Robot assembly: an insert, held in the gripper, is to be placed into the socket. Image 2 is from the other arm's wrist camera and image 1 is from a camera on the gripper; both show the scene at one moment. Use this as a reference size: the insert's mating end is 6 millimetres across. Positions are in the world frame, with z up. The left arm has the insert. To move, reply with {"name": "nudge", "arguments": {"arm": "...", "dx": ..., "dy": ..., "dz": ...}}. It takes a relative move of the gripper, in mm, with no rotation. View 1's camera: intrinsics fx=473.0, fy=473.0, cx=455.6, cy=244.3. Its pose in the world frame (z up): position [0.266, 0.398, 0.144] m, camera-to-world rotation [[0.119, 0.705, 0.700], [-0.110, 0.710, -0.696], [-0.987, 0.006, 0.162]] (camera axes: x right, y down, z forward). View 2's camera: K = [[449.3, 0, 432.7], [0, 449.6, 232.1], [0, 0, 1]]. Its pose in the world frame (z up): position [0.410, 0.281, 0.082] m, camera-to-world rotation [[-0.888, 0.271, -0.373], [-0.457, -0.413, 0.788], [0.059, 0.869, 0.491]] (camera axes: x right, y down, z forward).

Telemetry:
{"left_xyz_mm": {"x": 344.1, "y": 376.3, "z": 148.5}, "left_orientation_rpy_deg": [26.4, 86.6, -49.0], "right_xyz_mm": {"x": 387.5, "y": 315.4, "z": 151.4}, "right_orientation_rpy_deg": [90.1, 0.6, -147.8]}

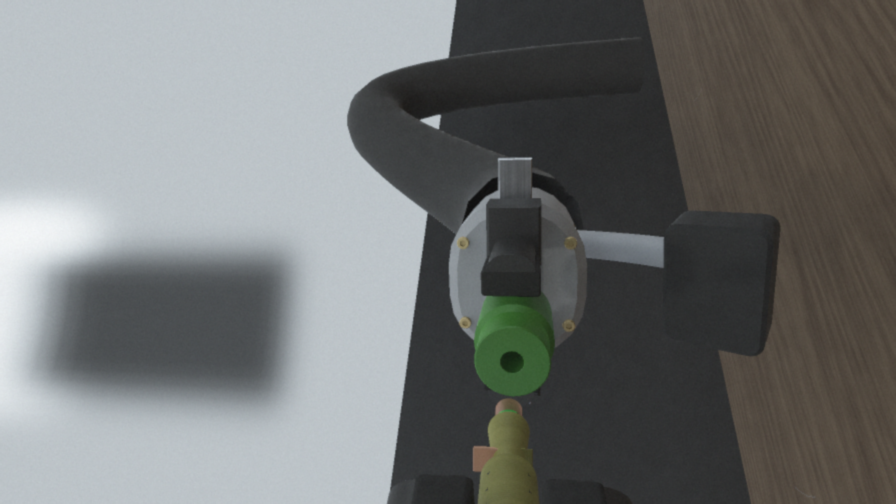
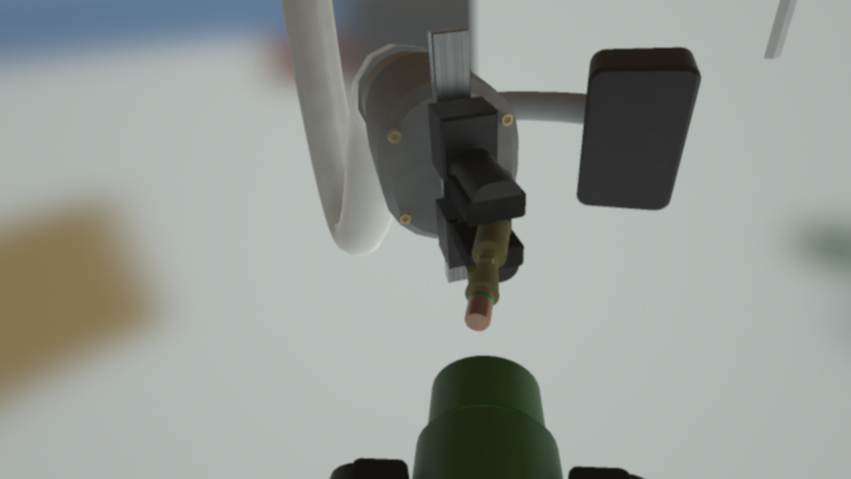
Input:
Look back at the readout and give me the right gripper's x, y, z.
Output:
{"x": 387.5, "y": 315.4, "z": 151.4}
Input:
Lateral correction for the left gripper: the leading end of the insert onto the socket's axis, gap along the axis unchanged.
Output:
{"name": "nudge", "arguments": {"arm": "left", "dx": -1.4, "dy": -0.9, "dz": 0.0}}
